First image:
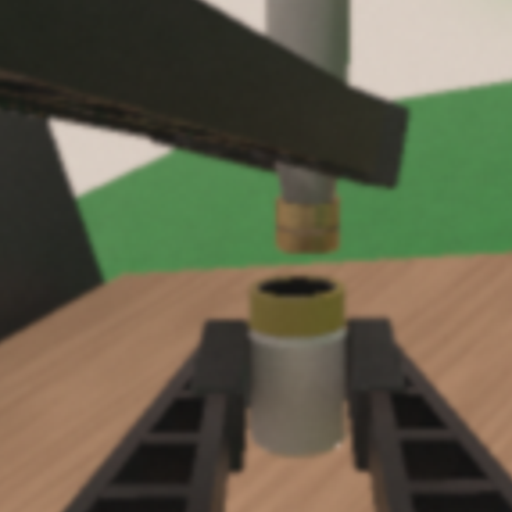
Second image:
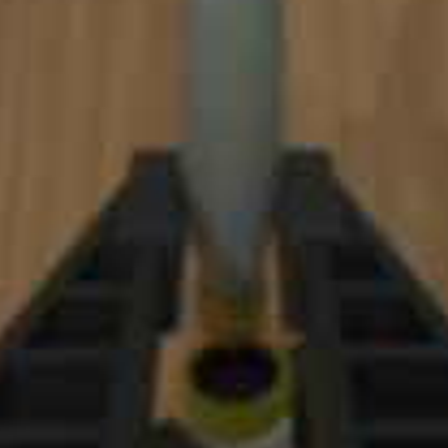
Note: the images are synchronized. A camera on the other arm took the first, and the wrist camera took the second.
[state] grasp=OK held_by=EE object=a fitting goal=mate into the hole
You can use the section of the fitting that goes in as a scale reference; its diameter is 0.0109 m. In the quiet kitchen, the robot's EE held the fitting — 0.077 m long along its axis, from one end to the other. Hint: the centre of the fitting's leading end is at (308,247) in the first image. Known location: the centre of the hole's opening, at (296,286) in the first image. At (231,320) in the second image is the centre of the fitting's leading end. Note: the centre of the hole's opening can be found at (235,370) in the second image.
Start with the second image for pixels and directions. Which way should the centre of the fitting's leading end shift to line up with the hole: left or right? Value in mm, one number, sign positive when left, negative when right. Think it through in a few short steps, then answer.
Tip at (231,320), hole at (235,370)
Gap along the axis ≈ 5.9 mm
Pushed straight in, it lands at (231,350)
Its miss has a component of 2.8 px left
Scale that way ≈ 6.86 px/mm
Offset = 2.8 / 6.86 = 0.4 mm
=> -0.4
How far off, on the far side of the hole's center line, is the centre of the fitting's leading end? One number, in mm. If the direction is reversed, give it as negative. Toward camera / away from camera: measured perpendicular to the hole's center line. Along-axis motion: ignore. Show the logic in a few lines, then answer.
The second image: tip at (231,320), hole at (235,370)
The first image: tip at (308,247), hole at (296,286)
Let g be the gap along the axis, d the offset away from the second image's camera, and s the offset to the right in the second image
s ≈ -0.4 mm
In the second image it looks 7.0 mm out along the axis: 0.7 g + 0.71 d = 7.0
In the first image it looks 6.6 mm out along the axis: 0.96 g + 0.21 d - 0.16 s = 6.6
Solving: g = 5.9 mm, d = 4.0 mm
=> +4.0
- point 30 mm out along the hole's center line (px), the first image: (294,107)
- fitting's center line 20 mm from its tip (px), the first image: (308,130)
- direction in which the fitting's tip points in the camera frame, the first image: [0.00, 0.98, 0.18]
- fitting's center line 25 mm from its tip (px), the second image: (230,183)
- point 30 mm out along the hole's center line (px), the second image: (232,207)
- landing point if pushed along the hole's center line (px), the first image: (308,281)
